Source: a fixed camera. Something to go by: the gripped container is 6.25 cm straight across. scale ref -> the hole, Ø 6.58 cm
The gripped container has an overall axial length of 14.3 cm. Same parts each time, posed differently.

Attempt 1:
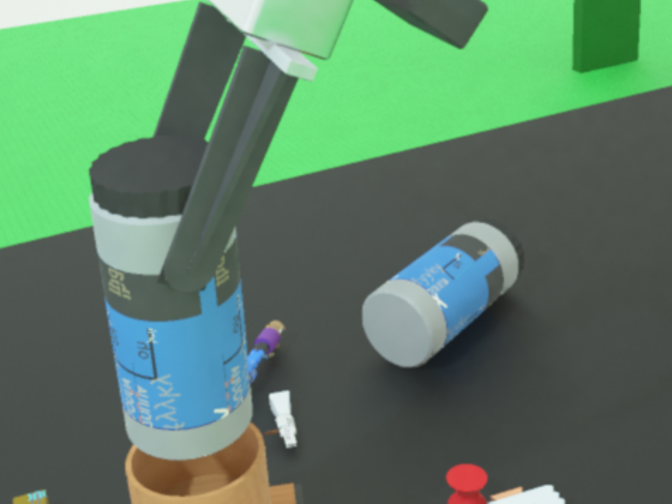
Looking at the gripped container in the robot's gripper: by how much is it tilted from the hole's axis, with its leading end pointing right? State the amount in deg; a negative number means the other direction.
-1
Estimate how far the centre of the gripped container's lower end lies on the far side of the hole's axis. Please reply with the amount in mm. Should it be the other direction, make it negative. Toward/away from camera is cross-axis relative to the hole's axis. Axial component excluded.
-5.4
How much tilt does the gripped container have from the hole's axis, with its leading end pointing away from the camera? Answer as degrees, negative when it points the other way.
4
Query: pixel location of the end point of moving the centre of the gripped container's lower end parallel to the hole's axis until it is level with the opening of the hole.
(196, 459)

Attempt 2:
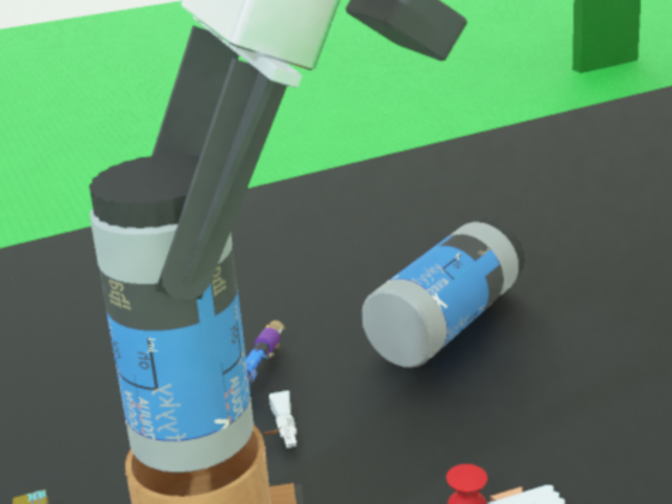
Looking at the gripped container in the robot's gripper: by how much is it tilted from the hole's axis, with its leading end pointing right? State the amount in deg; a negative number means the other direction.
0
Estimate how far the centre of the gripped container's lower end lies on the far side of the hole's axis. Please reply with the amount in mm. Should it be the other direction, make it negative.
0.0
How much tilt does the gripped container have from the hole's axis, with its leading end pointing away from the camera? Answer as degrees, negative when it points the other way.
0
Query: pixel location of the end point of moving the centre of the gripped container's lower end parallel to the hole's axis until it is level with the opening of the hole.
(195, 453)

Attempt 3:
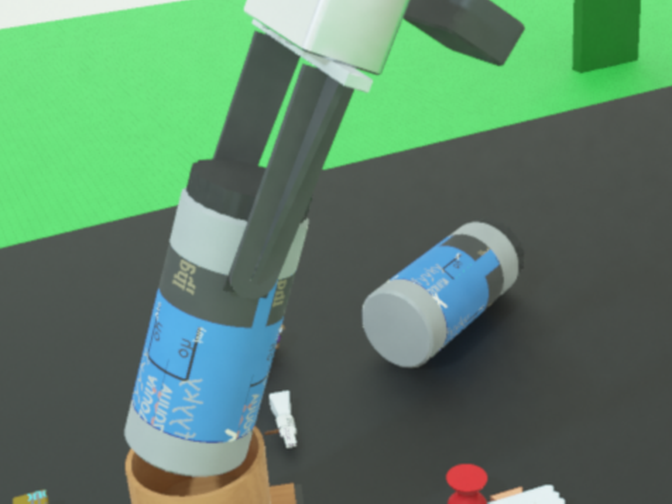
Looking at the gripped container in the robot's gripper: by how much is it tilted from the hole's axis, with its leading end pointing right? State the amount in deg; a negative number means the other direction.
-20
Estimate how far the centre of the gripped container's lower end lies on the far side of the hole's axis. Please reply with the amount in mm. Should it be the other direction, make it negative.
-4.2
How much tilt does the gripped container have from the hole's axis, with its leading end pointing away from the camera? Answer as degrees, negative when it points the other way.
-4
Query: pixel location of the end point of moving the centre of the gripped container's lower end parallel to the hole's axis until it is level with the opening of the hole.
(188, 459)

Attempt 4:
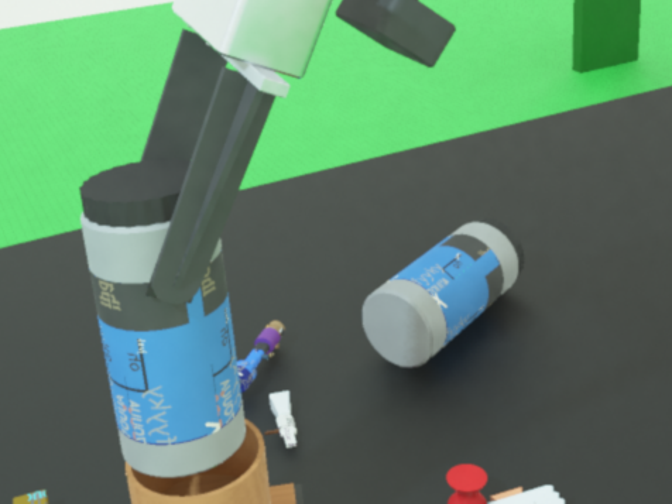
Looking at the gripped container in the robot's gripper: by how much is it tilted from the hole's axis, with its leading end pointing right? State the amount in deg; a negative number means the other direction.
0
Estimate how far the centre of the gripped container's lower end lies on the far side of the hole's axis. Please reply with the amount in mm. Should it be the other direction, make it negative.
-0.7
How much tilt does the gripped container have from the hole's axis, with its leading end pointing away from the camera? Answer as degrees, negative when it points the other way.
-3
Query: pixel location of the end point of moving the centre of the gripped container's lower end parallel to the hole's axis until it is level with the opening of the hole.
(187, 455)

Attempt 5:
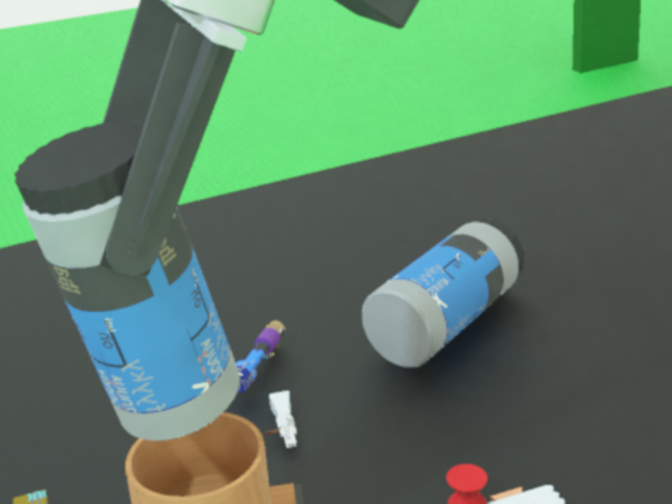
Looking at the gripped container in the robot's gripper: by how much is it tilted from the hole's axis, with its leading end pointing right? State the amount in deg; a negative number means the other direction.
11
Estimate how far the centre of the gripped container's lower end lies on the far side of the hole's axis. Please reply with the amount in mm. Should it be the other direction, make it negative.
2.3
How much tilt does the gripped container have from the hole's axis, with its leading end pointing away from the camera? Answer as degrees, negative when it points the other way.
4
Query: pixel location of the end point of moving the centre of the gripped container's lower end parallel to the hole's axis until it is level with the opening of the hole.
(189, 451)

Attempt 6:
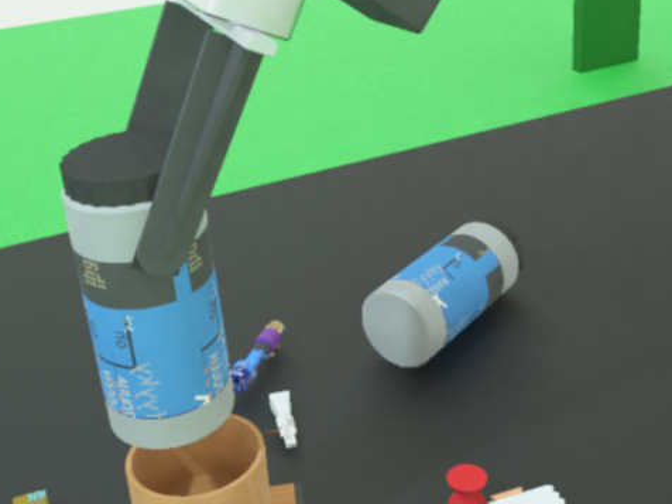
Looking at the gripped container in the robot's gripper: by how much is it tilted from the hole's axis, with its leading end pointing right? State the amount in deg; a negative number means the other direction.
1
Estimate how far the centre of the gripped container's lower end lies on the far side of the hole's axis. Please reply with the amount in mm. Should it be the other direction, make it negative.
4.2
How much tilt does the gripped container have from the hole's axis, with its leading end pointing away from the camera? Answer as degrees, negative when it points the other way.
2
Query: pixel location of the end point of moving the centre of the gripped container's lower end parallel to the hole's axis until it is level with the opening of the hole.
(179, 451)

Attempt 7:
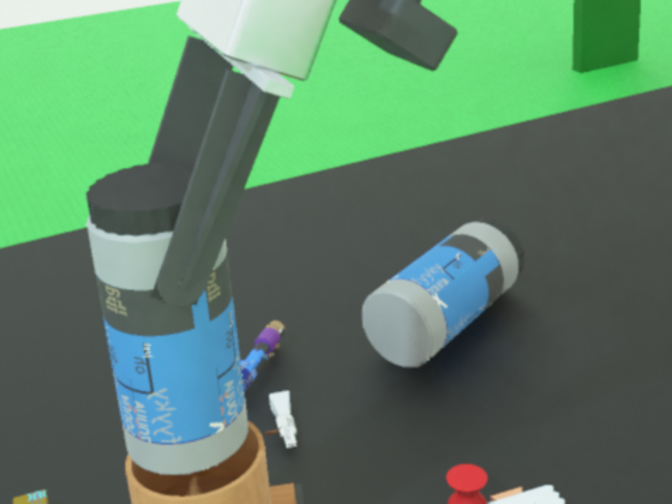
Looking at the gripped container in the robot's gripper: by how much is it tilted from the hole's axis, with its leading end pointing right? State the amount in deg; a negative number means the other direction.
0
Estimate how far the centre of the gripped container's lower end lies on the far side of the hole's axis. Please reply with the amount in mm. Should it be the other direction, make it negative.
7.0
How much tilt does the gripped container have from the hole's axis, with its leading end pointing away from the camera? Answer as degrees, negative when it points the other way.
0
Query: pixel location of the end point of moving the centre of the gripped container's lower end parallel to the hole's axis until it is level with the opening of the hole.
(189, 445)

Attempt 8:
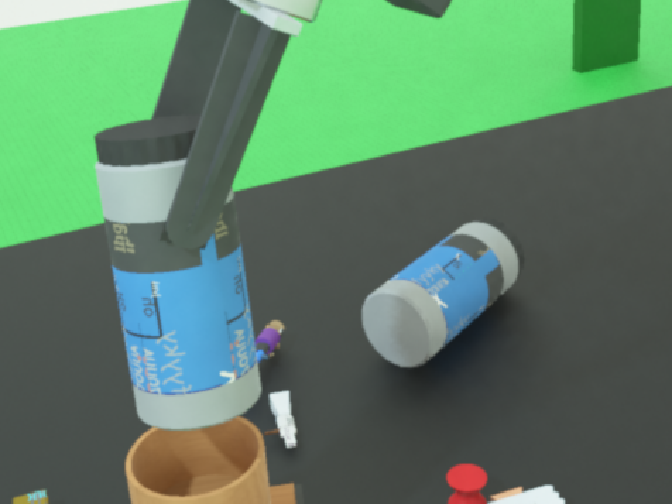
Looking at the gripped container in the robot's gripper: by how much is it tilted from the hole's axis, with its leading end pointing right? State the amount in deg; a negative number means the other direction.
1
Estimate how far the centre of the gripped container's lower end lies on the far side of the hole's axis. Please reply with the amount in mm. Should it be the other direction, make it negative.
1.0
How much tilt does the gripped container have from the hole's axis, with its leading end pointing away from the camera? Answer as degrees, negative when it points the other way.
-10
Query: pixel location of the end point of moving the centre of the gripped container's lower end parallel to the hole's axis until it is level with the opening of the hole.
(207, 449)
